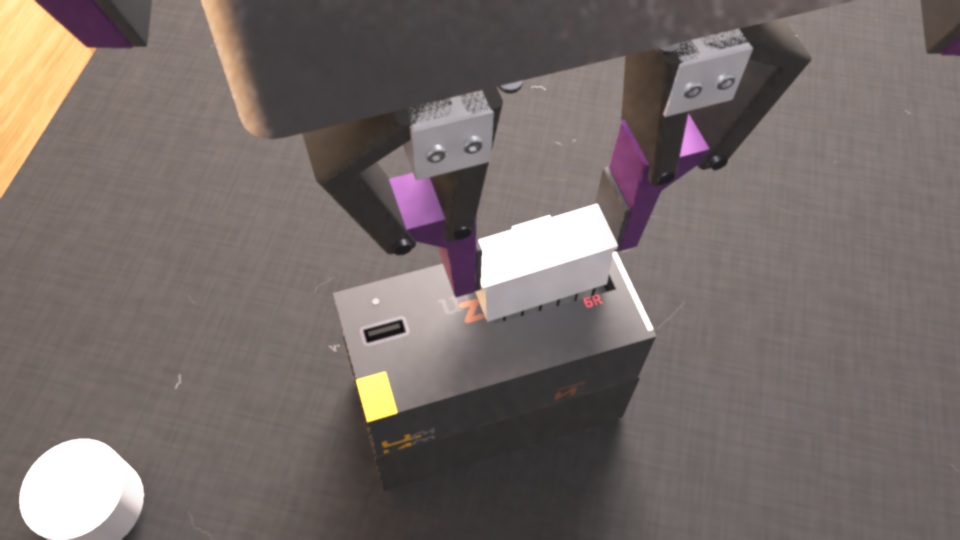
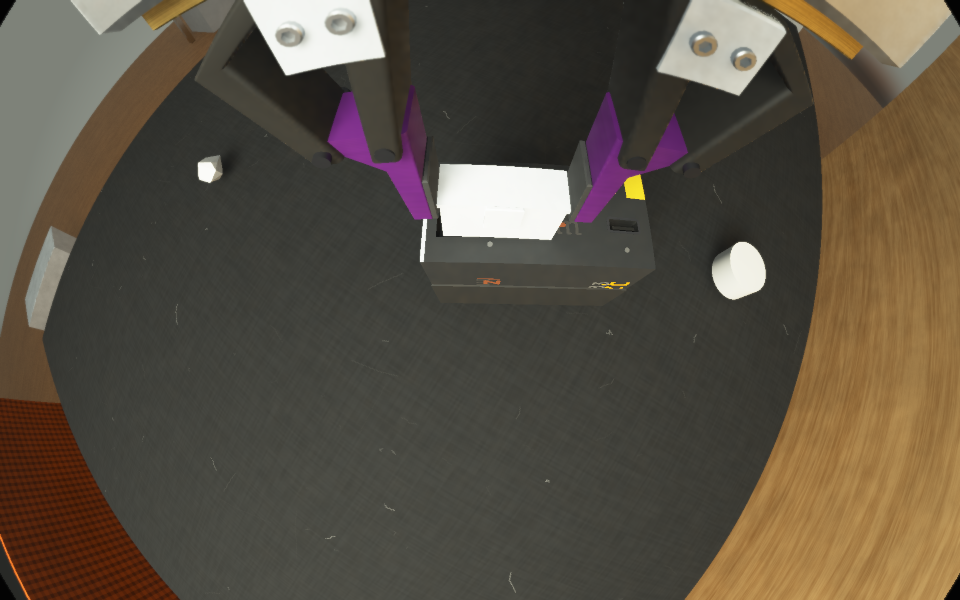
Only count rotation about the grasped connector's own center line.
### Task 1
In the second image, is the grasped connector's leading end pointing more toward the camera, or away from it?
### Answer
Away

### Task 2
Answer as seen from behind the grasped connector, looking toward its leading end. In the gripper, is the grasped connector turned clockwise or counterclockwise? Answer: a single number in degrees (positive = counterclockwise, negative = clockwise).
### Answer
0
